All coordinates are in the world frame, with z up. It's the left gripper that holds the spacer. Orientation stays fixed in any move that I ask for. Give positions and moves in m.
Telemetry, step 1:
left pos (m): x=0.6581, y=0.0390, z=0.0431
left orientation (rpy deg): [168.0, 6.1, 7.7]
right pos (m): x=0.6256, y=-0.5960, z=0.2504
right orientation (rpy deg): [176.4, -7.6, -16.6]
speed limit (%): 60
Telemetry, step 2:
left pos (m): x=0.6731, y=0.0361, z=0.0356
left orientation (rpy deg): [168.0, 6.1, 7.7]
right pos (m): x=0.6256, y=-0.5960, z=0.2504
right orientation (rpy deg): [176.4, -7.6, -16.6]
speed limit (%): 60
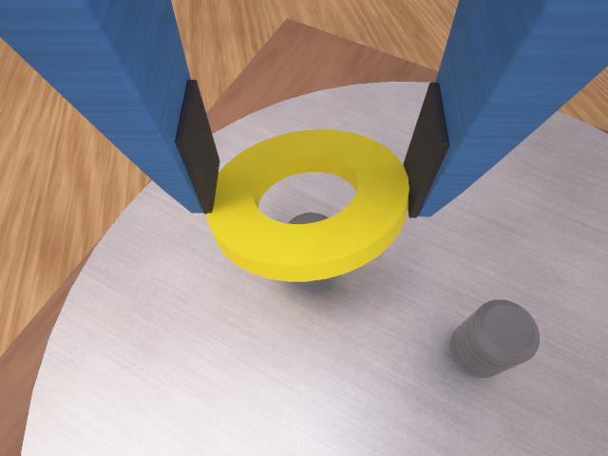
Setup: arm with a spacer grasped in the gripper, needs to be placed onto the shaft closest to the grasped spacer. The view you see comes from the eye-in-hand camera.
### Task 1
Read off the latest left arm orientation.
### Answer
[168.0, 6.1, 7.7]
